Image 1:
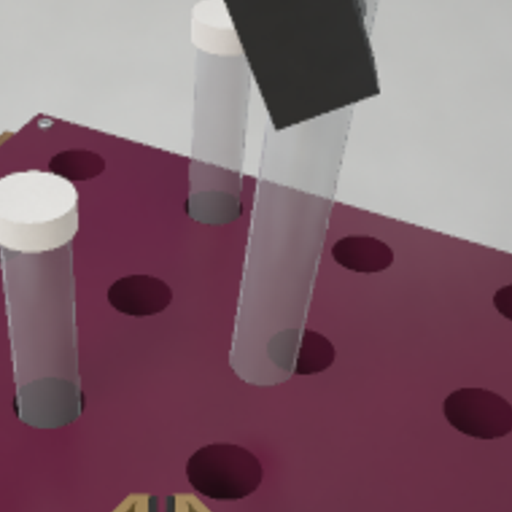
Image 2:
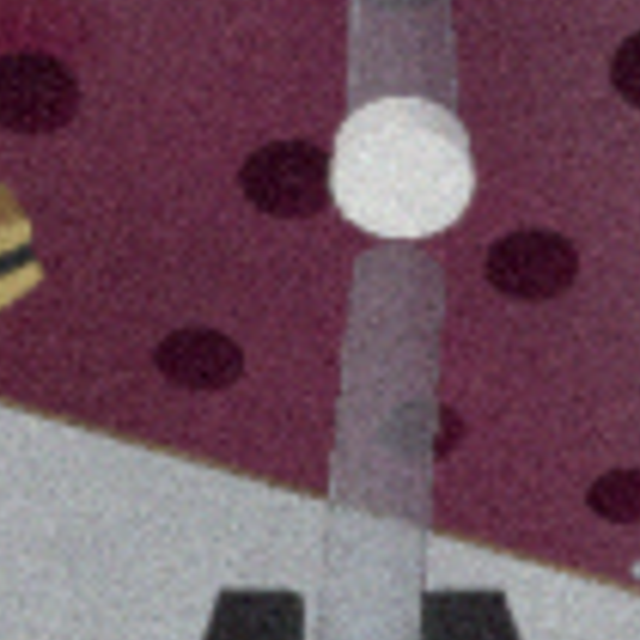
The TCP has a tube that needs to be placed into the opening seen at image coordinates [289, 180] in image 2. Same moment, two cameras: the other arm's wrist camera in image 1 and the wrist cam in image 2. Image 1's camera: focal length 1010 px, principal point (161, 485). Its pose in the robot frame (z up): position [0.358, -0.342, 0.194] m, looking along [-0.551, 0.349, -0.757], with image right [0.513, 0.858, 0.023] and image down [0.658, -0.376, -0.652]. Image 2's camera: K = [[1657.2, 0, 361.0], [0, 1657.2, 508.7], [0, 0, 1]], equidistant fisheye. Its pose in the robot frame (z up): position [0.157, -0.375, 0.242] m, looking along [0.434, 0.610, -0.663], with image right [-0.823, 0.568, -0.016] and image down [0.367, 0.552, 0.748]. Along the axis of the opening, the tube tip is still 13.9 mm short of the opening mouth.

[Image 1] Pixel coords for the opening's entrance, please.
(224, 471)
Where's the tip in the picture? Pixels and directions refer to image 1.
(261, 365)
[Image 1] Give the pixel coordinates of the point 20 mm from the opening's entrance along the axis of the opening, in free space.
(231, 398)
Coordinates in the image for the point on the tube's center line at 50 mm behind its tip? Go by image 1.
(304, 143)
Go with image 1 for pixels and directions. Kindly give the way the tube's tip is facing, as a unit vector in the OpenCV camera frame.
[-0.05, 0.61, 0.79]
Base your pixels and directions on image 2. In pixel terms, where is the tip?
(398, 272)
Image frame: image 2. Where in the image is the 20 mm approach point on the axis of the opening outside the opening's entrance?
(282, 266)
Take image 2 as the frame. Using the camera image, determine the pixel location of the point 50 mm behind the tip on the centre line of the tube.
(375, 544)
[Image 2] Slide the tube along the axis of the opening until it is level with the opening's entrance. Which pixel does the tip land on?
(398, 212)
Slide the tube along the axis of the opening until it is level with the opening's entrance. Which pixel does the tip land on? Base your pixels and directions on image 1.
(255, 414)
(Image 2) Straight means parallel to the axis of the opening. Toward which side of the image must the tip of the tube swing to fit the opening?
Left
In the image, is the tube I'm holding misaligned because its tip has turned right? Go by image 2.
Yes
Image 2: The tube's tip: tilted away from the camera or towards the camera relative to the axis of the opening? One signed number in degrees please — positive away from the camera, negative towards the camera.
-2
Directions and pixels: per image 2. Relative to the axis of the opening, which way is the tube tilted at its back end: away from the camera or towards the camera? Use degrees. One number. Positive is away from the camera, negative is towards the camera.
2
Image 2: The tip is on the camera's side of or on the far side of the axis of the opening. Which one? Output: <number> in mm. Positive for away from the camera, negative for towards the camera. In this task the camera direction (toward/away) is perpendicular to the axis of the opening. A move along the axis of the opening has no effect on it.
5
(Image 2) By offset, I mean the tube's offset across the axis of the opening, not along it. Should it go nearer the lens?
Yes
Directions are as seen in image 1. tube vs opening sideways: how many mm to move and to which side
5 mm, left
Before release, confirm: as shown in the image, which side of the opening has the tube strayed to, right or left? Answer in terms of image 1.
Right
